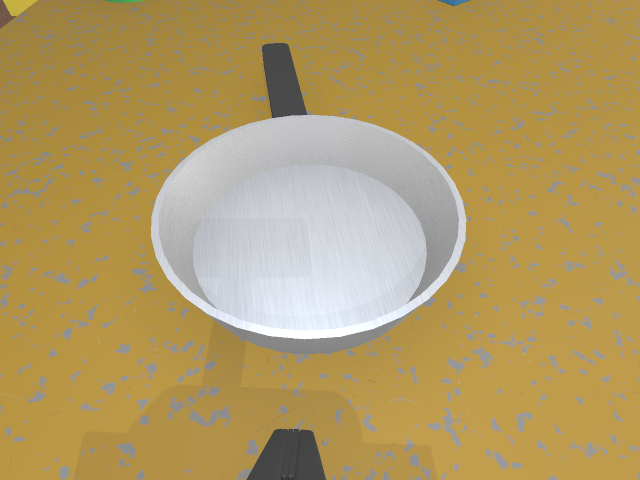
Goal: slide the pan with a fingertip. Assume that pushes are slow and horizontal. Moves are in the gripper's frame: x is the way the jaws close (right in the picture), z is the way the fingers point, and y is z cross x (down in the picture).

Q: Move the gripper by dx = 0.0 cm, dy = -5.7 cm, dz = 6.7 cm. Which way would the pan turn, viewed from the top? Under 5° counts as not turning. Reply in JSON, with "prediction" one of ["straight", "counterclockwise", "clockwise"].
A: {"prediction": "straight"}

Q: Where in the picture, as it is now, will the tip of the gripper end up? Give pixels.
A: (306, 249)

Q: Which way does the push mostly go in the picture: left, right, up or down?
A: up

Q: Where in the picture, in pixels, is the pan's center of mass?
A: (307, 216)

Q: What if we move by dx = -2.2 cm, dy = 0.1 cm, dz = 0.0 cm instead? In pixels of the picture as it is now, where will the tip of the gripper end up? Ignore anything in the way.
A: (234, 434)

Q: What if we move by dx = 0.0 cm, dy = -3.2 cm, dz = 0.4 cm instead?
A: (296, 347)
